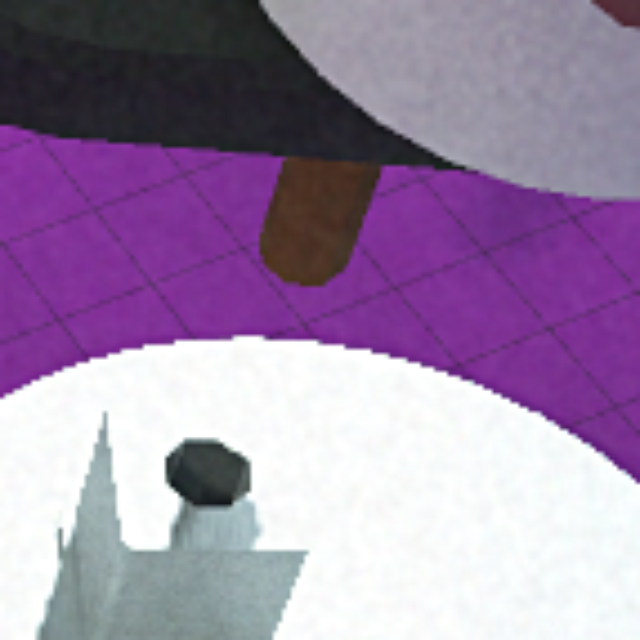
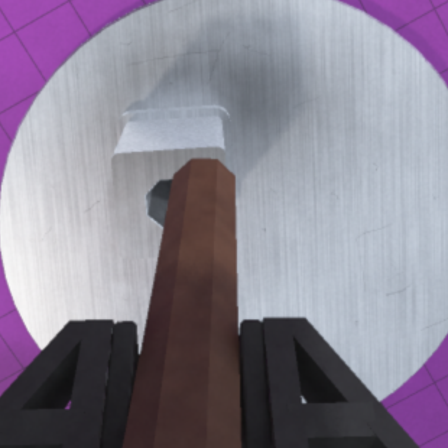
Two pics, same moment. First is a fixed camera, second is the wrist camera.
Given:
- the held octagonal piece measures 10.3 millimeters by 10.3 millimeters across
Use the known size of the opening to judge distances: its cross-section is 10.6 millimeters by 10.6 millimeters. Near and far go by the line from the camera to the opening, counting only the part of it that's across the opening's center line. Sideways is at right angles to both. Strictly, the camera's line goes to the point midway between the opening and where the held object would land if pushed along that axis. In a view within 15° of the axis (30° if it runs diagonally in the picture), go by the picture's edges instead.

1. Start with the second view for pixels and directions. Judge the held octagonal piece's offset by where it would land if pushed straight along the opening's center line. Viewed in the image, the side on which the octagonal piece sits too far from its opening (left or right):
Right
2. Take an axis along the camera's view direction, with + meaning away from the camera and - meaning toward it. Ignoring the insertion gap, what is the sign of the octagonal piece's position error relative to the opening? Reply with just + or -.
-
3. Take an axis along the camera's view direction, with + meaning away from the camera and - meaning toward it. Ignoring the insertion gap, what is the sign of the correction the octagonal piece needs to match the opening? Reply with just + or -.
+
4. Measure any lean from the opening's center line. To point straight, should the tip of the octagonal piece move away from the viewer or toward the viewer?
away
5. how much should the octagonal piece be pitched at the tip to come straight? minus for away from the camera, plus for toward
-5°
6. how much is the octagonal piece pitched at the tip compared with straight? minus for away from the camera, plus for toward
+5°
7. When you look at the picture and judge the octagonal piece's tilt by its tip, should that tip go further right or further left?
The tip should go further left.
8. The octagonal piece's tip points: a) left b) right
b
